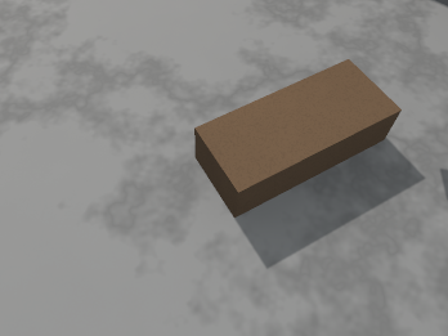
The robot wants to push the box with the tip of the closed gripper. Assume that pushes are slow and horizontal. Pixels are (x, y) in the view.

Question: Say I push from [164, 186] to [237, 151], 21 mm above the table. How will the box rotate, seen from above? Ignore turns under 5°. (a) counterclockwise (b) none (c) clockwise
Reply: b
